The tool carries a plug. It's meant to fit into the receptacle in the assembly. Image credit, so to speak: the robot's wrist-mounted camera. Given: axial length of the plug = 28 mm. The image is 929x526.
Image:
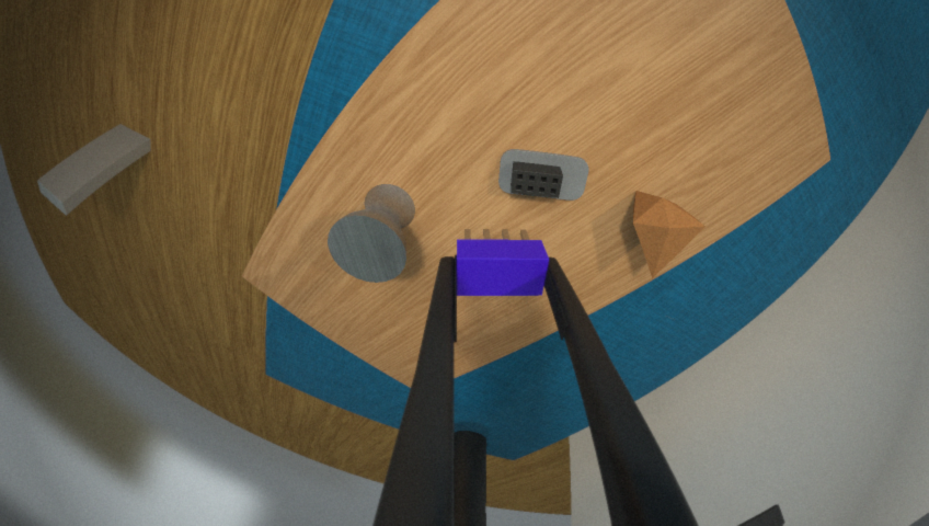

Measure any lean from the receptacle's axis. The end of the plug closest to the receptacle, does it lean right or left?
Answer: It leans left.

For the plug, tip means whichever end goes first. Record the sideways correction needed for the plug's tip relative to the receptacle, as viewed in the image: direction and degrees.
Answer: Right, 8°

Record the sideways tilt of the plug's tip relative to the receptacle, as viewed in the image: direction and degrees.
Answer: Left, 8°

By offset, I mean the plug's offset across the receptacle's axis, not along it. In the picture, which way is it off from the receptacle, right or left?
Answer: left

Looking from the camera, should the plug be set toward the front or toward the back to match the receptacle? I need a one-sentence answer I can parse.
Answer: It should be set toward the back.

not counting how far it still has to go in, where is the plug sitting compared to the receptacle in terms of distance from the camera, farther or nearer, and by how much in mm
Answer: nearer, 18.1 mm

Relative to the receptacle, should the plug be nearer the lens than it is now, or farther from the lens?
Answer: Farther

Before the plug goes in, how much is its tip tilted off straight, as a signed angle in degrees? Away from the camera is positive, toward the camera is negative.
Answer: +5°
